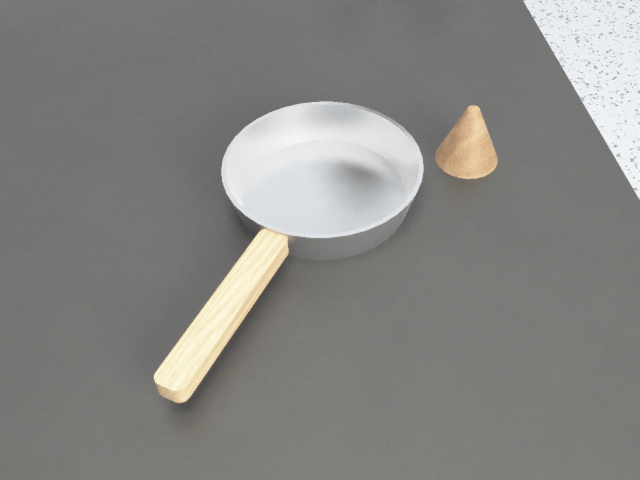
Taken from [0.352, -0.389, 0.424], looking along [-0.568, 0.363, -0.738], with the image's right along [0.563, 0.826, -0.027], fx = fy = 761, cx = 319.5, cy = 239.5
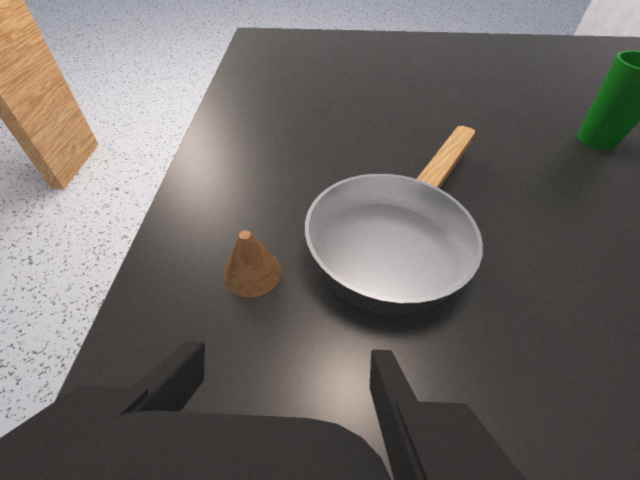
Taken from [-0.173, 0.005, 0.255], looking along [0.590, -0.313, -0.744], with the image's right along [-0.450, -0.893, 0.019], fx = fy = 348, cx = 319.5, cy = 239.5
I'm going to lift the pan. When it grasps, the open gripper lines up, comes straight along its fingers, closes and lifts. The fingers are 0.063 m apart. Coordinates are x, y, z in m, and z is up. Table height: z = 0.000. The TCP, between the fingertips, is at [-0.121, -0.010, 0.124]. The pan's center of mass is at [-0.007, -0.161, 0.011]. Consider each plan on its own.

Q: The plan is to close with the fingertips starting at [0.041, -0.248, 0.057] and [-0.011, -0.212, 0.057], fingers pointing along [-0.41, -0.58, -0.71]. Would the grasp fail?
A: Yes.

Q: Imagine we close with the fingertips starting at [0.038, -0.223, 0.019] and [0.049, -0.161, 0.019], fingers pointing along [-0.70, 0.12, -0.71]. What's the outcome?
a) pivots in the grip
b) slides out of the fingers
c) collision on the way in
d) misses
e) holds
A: c

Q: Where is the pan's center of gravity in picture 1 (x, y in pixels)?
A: [316, 195]

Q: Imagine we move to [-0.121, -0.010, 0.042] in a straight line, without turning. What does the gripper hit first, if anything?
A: Nothing

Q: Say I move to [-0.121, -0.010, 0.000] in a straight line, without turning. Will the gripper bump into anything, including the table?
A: Yes.

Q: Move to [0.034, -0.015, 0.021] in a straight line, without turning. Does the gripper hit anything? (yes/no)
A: yes

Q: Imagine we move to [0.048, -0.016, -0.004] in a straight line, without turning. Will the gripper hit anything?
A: Yes.
